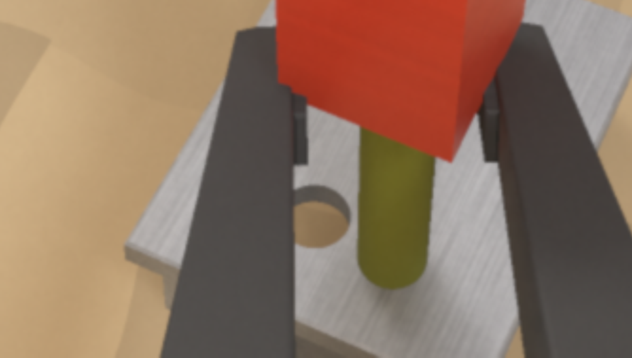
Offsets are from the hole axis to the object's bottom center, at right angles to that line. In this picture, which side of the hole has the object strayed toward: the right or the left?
It has strayed toward the right.
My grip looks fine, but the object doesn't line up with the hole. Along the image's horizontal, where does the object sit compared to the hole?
To the right of it.
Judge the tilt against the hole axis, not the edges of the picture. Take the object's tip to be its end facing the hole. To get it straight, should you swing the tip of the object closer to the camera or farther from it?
closer
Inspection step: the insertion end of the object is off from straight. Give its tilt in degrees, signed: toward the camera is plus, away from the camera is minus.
-3°
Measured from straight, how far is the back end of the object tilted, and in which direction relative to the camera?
3°, toward the camera
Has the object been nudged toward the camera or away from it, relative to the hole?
Toward it
